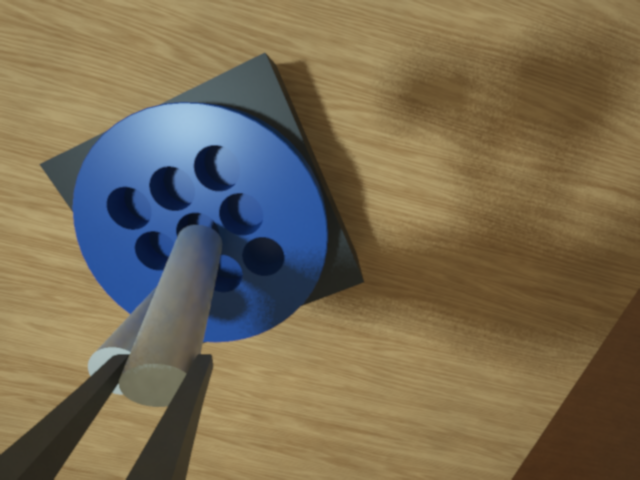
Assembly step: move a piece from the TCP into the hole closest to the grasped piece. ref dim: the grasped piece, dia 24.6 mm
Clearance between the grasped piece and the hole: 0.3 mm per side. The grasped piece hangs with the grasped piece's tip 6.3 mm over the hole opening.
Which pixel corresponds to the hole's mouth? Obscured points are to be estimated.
[197, 233]
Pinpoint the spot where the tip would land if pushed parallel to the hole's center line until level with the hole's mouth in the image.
[203, 239]
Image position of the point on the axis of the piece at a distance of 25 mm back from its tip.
[191, 270]
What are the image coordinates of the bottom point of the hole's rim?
[200, 253]
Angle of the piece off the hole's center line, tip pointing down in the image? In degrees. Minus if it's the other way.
-13
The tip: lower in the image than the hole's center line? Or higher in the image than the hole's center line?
lower
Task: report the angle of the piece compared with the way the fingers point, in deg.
15
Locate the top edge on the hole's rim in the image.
[195, 212]
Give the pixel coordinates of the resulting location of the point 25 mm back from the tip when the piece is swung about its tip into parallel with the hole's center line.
[183, 261]
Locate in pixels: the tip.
[199, 243]
